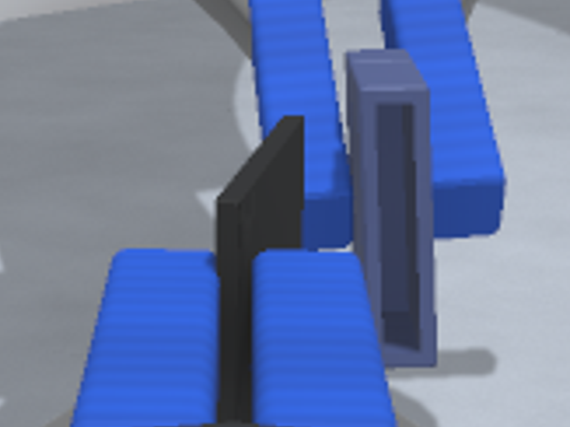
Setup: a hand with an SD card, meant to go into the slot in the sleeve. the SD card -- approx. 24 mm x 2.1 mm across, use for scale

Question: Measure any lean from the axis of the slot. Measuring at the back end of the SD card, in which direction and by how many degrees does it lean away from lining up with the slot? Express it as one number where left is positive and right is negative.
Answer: +11°

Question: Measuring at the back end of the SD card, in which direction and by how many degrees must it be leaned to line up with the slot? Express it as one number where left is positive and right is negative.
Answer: -11°
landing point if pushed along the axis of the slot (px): [291, 219]

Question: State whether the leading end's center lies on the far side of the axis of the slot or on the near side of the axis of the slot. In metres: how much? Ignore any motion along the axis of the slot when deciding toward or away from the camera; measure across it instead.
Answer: 0.003 m to the near side
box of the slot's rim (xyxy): [375, 102, 421, 353]
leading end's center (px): [292, 235]
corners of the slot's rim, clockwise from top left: [375, 103], [413, 102], [421, 352], [383, 353]

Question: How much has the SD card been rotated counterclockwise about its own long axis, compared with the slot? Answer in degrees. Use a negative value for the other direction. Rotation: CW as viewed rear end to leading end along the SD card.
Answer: -3

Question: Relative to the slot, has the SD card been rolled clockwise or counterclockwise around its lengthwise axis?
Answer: clockwise

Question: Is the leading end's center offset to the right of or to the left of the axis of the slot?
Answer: left

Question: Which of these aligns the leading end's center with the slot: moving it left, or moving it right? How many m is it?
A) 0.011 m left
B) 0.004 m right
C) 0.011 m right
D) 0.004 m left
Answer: C
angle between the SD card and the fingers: 11°
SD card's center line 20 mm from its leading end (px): [254, 300]
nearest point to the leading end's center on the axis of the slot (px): [403, 244]
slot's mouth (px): [398, 228]
